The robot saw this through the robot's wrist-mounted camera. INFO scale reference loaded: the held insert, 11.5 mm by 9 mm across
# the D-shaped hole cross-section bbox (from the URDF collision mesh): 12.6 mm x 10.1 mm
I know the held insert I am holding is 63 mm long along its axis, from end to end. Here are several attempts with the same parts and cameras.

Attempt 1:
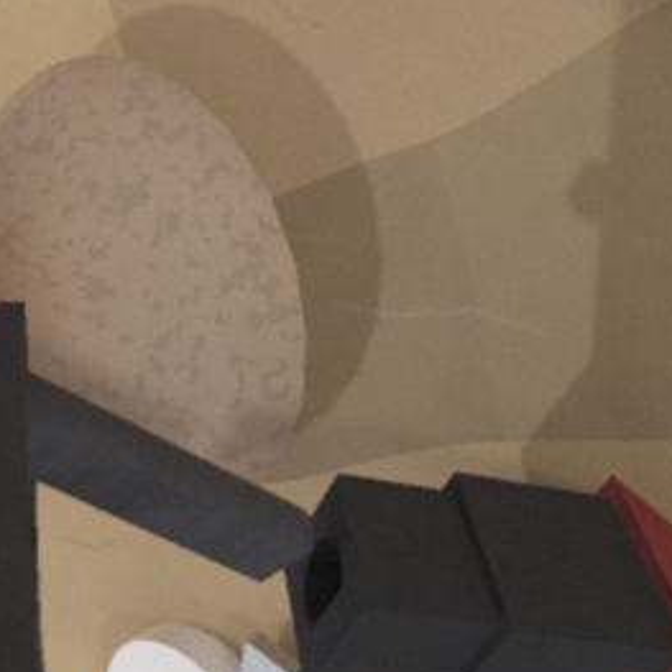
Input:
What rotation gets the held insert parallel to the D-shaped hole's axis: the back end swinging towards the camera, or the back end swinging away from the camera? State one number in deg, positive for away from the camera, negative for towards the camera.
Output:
15
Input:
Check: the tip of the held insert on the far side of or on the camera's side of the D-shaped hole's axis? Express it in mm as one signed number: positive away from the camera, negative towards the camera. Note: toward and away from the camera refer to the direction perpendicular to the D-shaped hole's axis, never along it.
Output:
-3.1
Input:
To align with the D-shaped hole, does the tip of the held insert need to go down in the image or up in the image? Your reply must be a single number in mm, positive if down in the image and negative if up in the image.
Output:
3.7
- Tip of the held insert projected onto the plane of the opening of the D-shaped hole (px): x=332, y=555

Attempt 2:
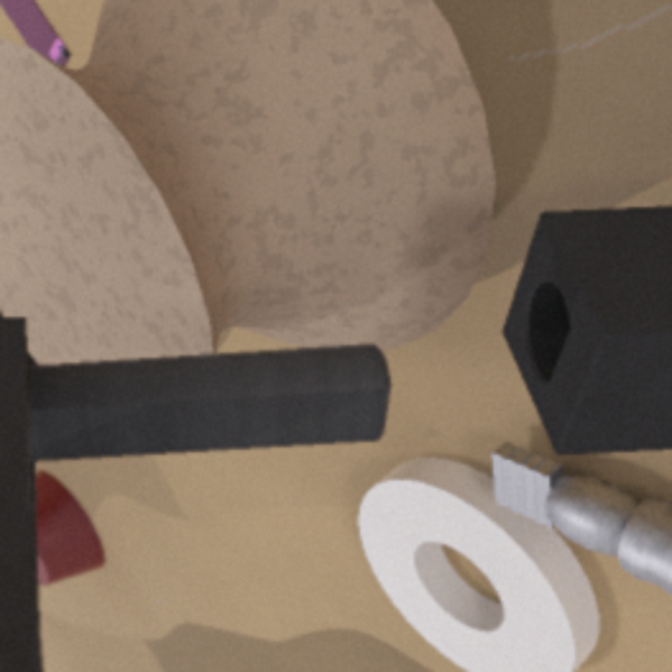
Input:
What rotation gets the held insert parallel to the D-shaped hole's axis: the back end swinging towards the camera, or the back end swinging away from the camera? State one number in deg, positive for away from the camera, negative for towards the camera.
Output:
-3
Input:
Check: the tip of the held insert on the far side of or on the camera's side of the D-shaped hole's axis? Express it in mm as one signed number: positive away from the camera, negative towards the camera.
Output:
-6.2
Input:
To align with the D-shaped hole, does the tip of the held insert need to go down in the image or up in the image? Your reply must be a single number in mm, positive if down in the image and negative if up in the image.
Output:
-6.1
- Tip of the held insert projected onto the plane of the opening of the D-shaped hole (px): x=574, y=383

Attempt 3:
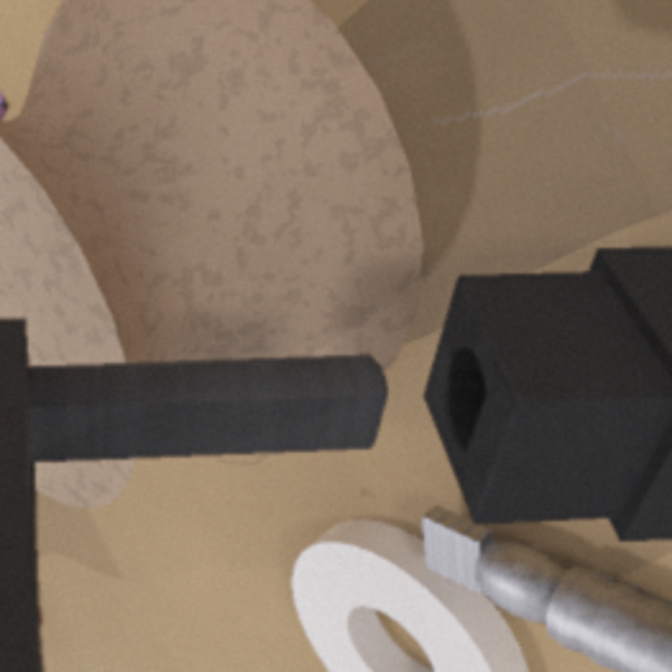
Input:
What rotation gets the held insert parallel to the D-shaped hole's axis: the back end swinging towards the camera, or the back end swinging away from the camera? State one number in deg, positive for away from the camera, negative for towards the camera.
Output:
0
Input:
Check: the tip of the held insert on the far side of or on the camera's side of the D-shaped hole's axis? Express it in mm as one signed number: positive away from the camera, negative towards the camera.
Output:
0.0
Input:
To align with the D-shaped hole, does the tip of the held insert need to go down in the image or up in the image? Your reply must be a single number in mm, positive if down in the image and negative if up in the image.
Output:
0.0
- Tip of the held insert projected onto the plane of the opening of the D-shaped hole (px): x=464, y=398

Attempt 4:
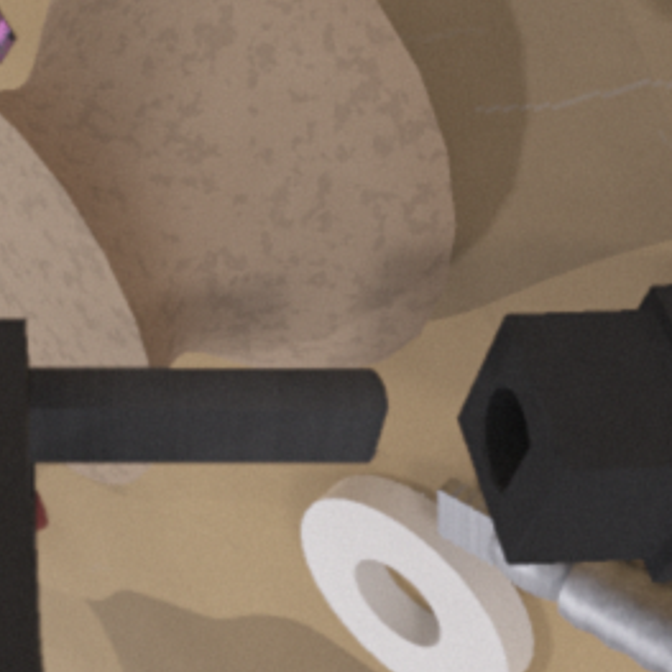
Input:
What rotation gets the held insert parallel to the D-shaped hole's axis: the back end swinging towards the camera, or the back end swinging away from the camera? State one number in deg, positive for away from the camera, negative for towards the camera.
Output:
0
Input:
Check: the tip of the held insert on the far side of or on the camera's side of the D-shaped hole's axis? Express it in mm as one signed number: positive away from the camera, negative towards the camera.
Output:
2.3
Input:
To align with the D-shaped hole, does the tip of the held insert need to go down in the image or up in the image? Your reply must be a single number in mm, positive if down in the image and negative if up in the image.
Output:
3.5
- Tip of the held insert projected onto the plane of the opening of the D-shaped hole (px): x=492, y=411
